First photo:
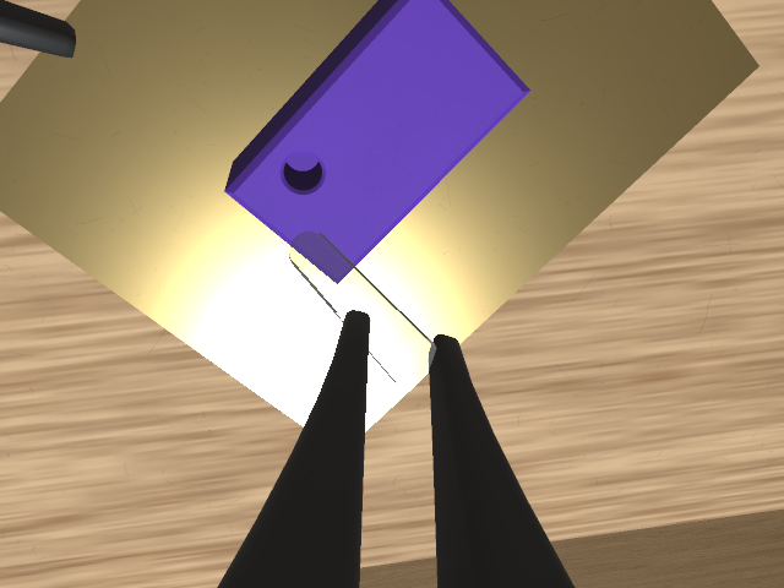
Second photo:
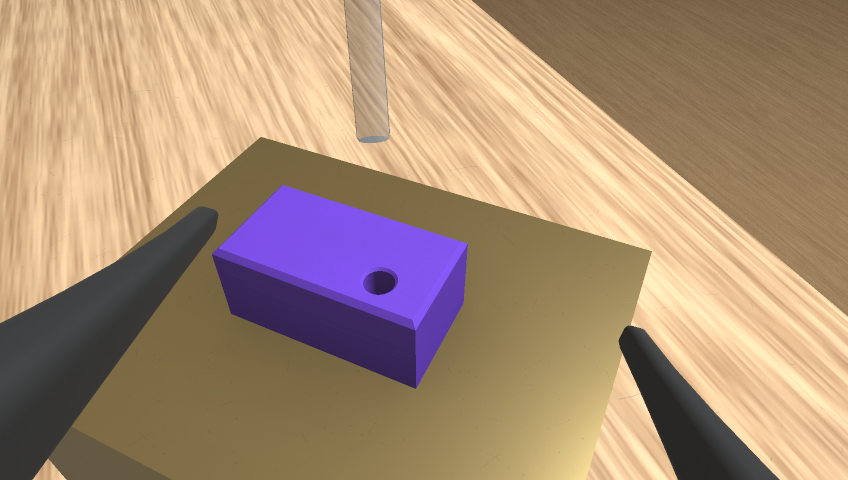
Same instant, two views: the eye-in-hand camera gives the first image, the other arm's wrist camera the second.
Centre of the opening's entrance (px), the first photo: (303, 173)
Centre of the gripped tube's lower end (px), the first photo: (307, 249)
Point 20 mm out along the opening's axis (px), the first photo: (303, 195)
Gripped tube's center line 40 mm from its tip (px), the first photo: (396, 344)
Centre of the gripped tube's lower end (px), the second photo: (373, 139)
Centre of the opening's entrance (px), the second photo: (379, 280)
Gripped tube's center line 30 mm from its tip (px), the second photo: (363, 16)
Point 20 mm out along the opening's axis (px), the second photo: (375, 234)
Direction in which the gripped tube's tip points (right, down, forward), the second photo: [0.05, 0.92, 0.40]
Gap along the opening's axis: 53.2 mm
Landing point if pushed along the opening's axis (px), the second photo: (382, 279)
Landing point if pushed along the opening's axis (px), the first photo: (304, 177)
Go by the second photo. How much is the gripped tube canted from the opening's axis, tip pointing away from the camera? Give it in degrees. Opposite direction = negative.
-21
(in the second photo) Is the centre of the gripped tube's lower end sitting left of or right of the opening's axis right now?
Right
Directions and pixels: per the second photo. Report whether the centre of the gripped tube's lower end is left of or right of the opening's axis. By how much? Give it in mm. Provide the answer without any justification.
Right, 1.1 mm
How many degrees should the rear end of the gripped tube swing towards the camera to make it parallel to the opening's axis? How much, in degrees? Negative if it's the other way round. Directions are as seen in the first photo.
4
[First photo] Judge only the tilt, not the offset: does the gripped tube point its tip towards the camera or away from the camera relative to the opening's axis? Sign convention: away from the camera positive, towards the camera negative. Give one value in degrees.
-4
